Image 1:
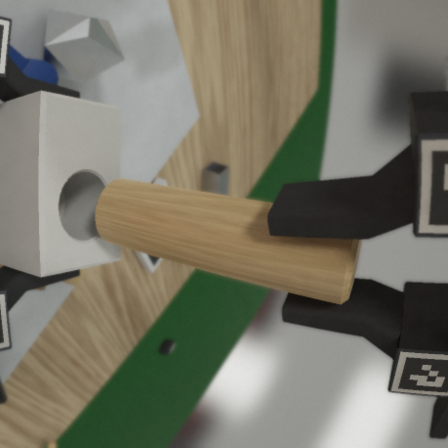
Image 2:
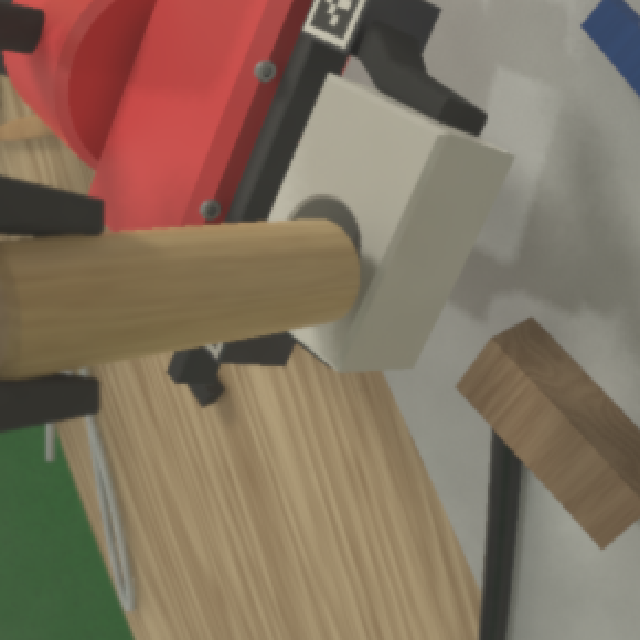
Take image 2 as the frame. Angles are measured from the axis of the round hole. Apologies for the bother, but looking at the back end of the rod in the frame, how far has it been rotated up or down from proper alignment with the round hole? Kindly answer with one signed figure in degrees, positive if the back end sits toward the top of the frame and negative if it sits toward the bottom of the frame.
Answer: -8°
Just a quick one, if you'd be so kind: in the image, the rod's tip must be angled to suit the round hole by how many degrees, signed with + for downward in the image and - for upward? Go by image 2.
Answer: +8°
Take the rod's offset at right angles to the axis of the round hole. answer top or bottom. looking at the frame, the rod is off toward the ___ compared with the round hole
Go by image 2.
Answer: bottom
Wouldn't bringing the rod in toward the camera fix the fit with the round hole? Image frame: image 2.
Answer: No
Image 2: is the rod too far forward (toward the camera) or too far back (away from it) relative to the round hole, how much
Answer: too far forward, 6 mm
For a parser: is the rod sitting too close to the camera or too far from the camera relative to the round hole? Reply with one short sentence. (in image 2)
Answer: It is too close to the camera.
